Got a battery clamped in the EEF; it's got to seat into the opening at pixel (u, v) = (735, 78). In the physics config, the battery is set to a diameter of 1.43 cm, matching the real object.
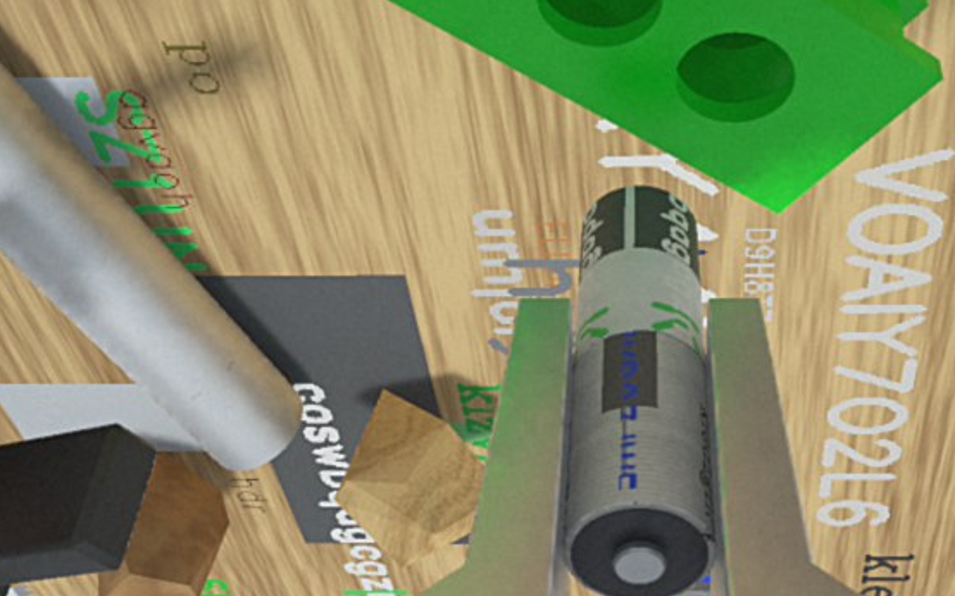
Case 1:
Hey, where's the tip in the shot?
(639, 230)
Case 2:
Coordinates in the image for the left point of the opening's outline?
(674, 78)
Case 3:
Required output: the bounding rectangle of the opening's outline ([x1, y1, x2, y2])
[674, 32, 795, 122]
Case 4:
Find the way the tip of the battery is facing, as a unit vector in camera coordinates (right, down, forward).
[0.00, -0.57, 0.82]
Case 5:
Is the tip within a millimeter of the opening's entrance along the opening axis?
no
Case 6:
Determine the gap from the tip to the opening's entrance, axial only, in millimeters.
13 mm
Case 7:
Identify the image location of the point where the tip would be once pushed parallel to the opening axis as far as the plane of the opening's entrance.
(642, 154)
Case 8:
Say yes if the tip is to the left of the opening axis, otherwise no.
yes
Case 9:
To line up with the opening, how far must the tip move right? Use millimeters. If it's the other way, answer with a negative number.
12
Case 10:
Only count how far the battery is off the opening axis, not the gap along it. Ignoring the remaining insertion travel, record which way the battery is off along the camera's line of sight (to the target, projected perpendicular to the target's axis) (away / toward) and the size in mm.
Away, 13 mm
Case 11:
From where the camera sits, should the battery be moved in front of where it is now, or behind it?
in front
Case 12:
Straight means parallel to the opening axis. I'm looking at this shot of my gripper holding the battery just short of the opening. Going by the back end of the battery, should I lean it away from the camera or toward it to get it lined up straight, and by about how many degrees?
Away from the camera, 11°
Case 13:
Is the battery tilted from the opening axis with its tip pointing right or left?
left
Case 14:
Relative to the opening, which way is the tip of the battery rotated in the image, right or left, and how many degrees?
Left, 2 degrees
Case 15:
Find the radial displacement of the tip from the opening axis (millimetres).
18 mm
